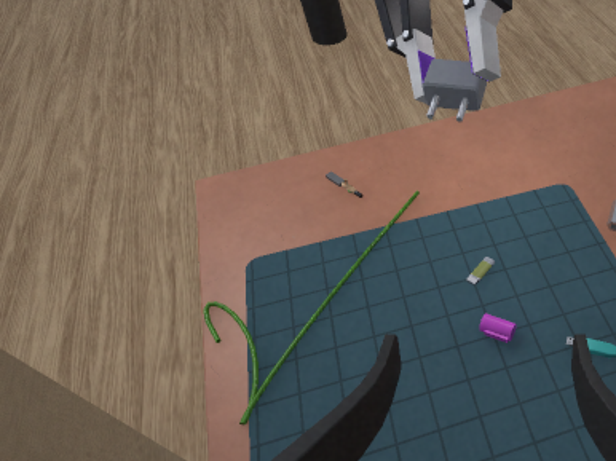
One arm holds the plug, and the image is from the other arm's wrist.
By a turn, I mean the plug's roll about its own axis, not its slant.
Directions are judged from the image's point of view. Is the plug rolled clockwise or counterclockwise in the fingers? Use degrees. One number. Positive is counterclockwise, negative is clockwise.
-30
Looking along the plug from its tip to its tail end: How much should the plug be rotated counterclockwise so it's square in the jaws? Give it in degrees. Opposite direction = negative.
30
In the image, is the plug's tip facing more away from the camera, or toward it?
Toward
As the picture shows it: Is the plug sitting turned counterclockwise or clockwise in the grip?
Clockwise
